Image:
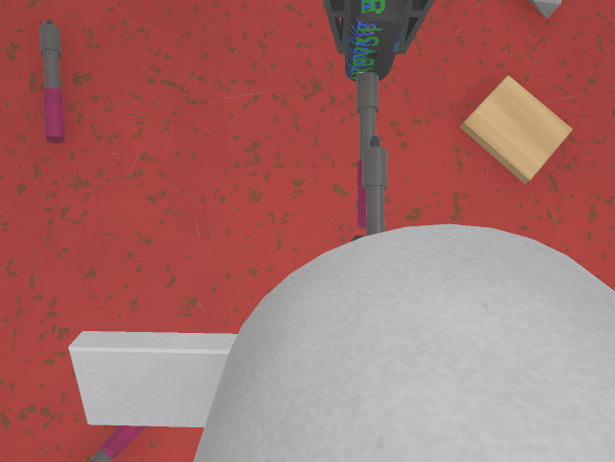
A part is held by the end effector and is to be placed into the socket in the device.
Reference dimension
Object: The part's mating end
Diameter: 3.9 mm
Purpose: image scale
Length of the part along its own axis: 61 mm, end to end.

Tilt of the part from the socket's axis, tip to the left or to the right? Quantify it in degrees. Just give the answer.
0°
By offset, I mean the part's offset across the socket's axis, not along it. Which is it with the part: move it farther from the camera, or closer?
Move it closer to the camera, 6 mm.
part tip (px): [374, 137]
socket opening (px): [372, 55]
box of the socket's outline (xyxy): [366, 52, 378, 59]
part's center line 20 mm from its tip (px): [375, 193]
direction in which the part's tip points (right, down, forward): [0.02, -0.99, 0.15]
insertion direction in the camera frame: [0.02, -0.99, 0.15]
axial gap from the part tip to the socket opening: 27 mm
